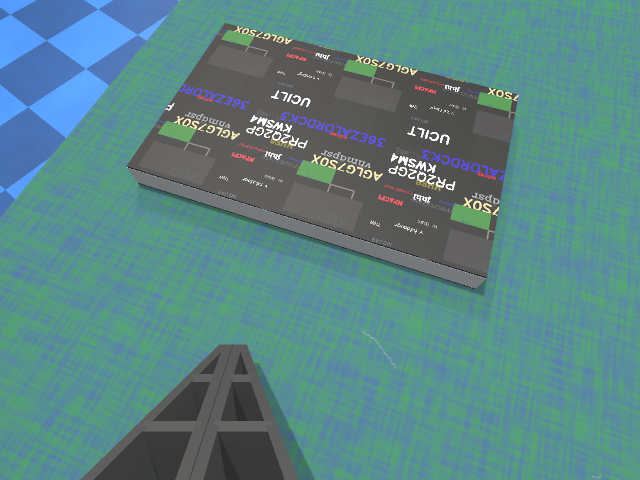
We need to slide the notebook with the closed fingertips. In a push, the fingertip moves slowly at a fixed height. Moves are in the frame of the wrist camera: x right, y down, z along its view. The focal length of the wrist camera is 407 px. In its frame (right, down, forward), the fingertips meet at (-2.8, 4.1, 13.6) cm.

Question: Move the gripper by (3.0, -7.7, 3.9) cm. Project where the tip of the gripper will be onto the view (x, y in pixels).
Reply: (323, 154)

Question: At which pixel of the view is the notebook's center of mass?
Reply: (332, 138)

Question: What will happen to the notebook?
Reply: It slides along with almost no turn.
